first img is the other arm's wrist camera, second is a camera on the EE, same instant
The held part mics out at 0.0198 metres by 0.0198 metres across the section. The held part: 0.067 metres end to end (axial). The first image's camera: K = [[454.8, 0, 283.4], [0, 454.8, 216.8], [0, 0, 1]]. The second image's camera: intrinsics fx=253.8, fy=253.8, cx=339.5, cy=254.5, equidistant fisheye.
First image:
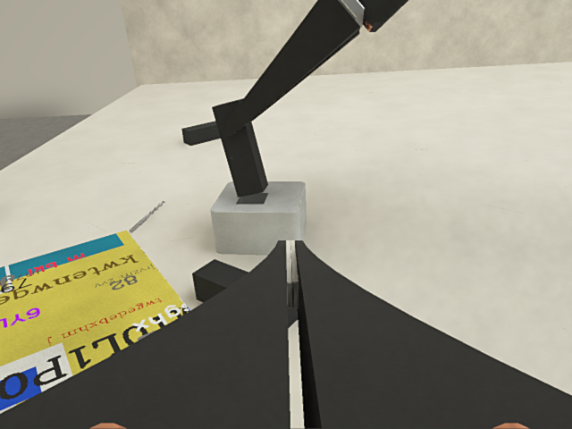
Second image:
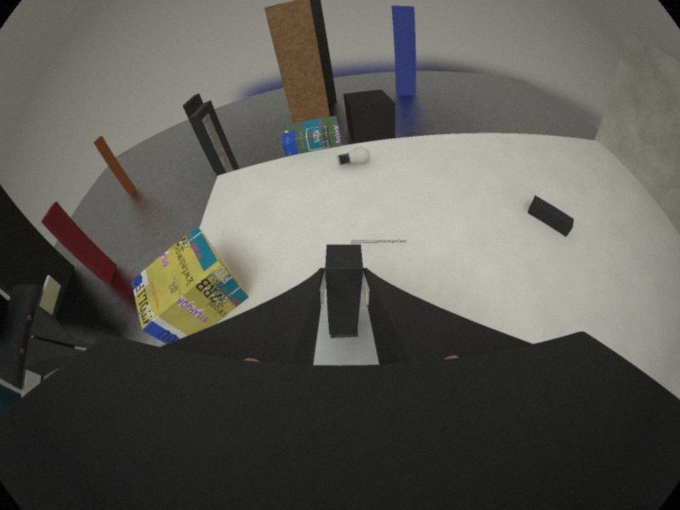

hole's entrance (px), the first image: (252, 198)
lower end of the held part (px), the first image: (253, 191)
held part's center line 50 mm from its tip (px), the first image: (235, 125)
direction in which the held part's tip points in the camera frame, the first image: [0.24, 0.93, 0.28]
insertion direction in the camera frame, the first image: [0.05, 0.90, 0.44]
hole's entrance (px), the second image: (343, 324)
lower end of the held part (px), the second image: (342, 323)
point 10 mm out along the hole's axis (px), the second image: (342, 319)
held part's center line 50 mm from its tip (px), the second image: (343, 276)
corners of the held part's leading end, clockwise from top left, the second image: (329, 312), (355, 312), (356, 334), (329, 334)
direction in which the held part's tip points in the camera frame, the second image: [0.00, 0.75, 0.66]
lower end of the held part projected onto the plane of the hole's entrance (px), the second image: (343, 326)
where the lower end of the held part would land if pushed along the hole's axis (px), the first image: (254, 198)
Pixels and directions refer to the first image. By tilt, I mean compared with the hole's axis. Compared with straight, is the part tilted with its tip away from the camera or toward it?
It's tilted with its tip toward the camera.
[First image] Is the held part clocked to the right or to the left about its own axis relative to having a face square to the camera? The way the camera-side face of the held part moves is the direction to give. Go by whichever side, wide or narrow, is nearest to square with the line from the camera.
left
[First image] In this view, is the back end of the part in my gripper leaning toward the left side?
Yes
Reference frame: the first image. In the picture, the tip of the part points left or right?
right
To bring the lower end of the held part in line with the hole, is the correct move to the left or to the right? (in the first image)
left
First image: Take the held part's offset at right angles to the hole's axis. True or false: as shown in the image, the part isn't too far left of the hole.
True
